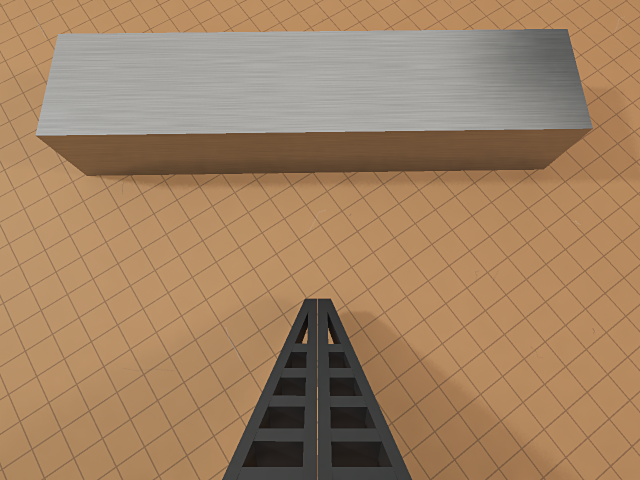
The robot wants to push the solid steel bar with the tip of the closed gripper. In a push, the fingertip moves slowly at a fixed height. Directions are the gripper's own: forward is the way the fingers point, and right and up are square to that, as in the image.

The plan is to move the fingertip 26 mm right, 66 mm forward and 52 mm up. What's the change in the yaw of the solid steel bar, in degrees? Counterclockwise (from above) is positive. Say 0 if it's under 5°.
18

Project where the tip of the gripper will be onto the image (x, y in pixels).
(383, 94)

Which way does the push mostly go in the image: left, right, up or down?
up

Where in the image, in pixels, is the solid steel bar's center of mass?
(315, 105)

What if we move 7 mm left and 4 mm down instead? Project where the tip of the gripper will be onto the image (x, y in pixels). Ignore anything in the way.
(296, 311)
